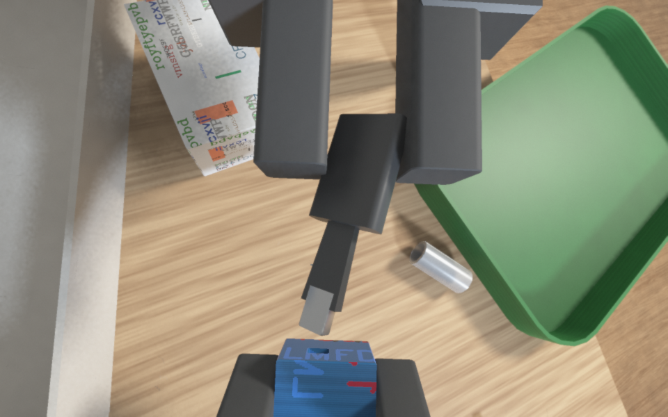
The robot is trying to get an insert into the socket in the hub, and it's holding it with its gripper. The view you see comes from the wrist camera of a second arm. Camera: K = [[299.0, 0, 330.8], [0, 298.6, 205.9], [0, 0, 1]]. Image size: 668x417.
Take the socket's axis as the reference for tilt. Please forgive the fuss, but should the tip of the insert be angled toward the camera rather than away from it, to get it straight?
No
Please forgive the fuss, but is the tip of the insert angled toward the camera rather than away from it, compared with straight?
Yes
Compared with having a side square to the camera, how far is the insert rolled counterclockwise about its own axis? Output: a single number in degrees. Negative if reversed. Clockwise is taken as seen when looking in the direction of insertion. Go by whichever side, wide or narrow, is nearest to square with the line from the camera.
-29
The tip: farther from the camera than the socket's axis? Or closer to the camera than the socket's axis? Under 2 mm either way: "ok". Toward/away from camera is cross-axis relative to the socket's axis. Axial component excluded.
closer
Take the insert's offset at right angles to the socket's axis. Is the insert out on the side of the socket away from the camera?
No
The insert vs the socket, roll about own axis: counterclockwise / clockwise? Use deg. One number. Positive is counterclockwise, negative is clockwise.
-30
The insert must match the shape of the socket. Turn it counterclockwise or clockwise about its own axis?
counterclockwise
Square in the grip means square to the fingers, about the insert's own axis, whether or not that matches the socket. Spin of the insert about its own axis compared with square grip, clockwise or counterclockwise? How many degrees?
clockwise, 31°
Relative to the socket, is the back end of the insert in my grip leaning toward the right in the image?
Yes
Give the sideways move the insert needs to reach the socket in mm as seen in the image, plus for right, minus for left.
+1.3 mm
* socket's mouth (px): x=318, y=350
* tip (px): x=313, y=330
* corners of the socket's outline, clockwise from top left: x=308, y=347, x=329, y=348, x=329, y=353, x=307, y=352
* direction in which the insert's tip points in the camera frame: [-0.28, 0.95, -0.16]
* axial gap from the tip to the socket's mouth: 16.2 mm
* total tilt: 15°
